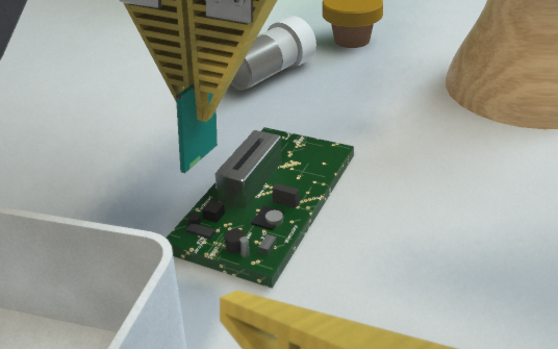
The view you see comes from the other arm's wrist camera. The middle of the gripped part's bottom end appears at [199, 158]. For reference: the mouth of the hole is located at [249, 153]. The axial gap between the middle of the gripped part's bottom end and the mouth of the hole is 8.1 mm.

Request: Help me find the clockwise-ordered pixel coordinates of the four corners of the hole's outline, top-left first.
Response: [259, 137], [264, 139], [237, 170], [232, 168]
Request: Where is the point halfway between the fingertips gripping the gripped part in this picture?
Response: [197, 116]
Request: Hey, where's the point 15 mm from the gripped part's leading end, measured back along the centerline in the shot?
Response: [198, 124]
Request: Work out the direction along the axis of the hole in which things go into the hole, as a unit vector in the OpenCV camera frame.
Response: [0.05, 0.90, 0.44]
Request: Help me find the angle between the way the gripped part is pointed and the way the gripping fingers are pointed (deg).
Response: 1.0°
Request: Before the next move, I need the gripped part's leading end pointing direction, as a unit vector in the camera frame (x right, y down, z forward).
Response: [0.00, 0.93, 0.36]
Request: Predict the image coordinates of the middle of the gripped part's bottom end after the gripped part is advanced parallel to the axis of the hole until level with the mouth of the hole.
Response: [201, 175]
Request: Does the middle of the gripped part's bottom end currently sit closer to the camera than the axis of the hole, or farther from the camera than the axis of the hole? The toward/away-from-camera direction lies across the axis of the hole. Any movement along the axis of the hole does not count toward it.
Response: closer
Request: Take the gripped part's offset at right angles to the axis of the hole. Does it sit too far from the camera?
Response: No.
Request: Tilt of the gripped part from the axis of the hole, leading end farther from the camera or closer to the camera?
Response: closer
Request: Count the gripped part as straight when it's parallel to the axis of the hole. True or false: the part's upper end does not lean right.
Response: false
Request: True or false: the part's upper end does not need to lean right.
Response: true
